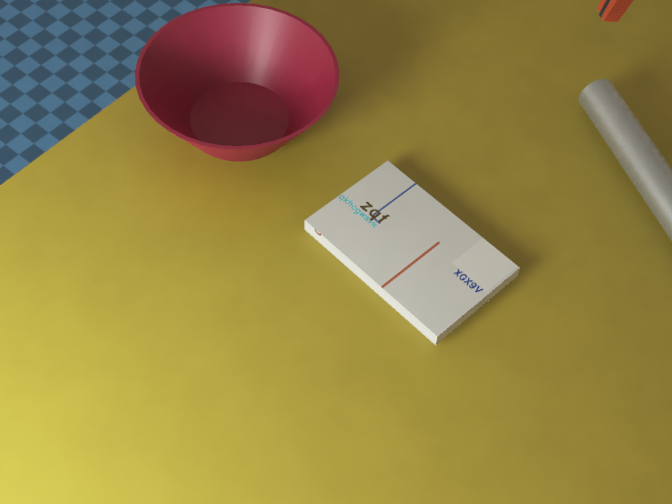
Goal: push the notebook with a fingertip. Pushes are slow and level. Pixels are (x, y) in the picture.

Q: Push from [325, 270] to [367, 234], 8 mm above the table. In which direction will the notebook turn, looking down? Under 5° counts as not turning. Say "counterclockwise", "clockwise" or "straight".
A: clockwise
